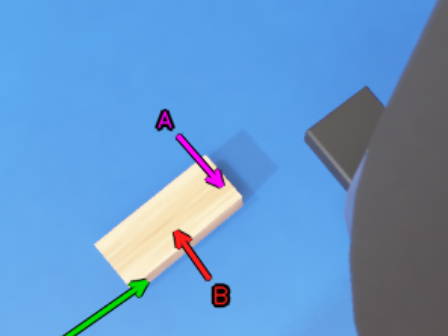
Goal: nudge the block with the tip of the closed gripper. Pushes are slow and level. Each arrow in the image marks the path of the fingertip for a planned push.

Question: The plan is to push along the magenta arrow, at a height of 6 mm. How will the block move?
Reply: It slides, and turns clockwise by about 30° (seen from above).
